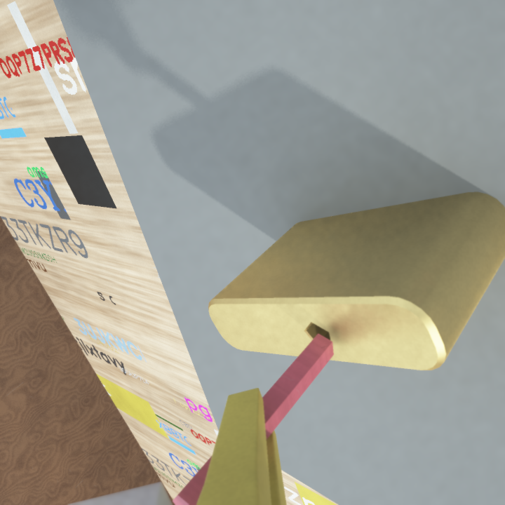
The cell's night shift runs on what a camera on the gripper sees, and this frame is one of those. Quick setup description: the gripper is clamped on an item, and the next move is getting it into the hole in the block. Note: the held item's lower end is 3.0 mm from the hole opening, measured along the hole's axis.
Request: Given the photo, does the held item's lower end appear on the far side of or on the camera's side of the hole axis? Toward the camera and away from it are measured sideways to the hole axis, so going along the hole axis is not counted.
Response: camera's side
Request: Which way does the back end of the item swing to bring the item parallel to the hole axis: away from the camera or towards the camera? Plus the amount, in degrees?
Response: away, 8 degrees
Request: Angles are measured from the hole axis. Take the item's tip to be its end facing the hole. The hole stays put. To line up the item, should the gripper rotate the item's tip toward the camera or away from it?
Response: Rotate the tip 8° toward the camera.
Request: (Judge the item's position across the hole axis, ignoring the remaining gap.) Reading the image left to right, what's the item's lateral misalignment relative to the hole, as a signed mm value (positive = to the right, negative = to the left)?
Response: +2.5 mm
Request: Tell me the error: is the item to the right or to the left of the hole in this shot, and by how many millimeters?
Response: To the right, 2.5 millimeters
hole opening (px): (318, 335)
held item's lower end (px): (323, 345)
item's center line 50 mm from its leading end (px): (202, 490)
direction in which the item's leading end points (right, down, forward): [0.58, -0.46, 0.67]
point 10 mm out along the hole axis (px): (298, 359)
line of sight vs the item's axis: 49 degrees
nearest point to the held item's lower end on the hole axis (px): (312, 342)
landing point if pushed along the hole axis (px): (329, 338)
